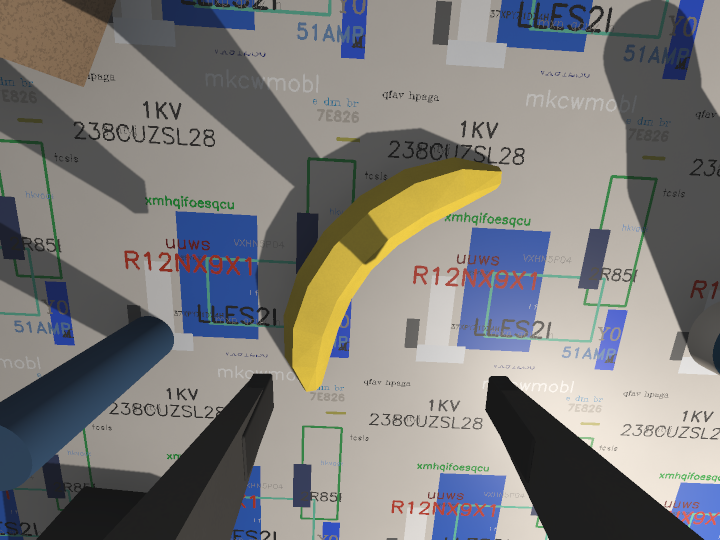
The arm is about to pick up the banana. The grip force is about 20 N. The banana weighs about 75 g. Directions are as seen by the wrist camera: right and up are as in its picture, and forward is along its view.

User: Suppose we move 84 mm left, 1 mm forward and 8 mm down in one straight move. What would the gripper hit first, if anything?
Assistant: The plastic cylinder
